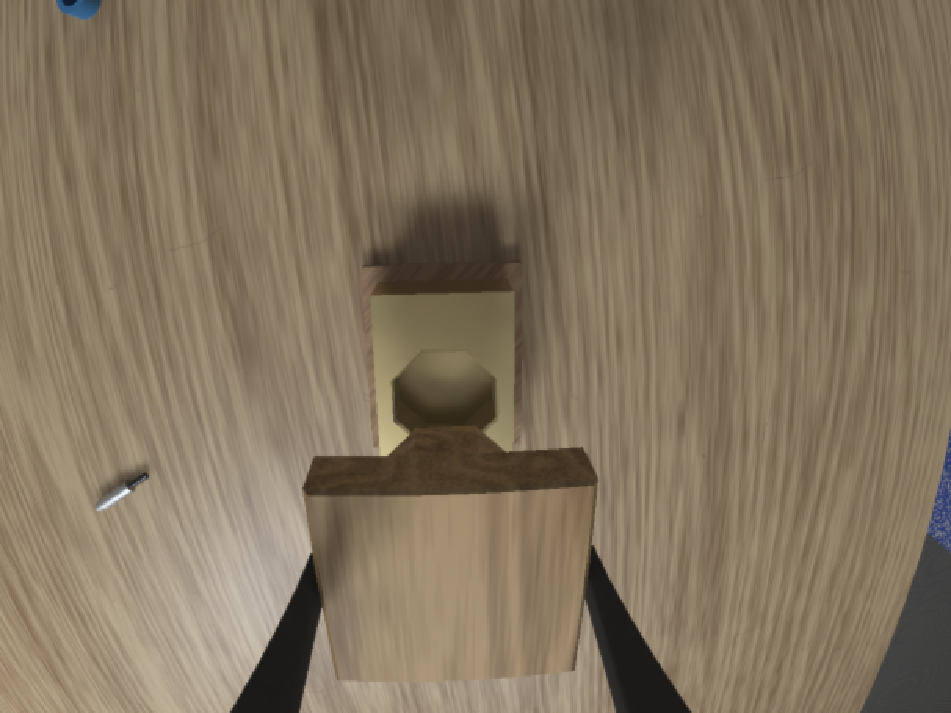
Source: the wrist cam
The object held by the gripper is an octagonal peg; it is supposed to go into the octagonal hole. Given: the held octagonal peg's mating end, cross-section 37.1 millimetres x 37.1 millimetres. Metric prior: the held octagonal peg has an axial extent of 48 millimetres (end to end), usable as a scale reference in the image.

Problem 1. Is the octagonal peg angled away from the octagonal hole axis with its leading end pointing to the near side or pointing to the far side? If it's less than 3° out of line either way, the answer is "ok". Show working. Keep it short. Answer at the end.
If it were straight, the octagonal peg would be seen about 30° from end-on
It's seen about 31° from end-on
Its rear end leans 31 - 30 = 1° to the far side, so its leading end points to the near side
Final answer: ok
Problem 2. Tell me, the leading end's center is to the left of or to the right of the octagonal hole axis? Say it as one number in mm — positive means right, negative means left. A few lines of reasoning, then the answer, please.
Leading end at [447, 484], octagonal hole at [445, 400]
Gap along the axis ≈ 67.5 mm
Pushed straight in, it lands at [446, 395]
Its miss has a component of 0.8 px right
Scale that way ≈ 2.61 px/mm
Offset = 0.8 / 2.61 = 0.3 mm
Final answer: 0.3
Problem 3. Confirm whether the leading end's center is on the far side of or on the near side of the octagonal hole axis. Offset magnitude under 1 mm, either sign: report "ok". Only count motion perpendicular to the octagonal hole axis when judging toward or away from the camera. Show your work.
Leading end at [447, 484], octagonal hole at [445, 400]
Gap along the axis ≈ 67.5 mm
Pushed straight in, it lands at [446, 395]
Its miss has a component of 5.1 px to the near side
Scale that way ≈ 2.41 px/mm
Offset = 5.1 / 2.41 = 2.1 mm
Final answer: Near side
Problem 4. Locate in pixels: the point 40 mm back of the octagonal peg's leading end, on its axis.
[452, 575]
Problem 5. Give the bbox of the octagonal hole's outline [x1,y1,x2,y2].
[394, 352, 496, 446]
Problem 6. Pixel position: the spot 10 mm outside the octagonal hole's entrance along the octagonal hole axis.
[445, 410]
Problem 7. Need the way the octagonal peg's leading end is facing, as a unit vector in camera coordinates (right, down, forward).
[-0.03, -0.19, 0.98]
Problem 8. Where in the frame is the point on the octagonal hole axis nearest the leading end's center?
[446, 490]
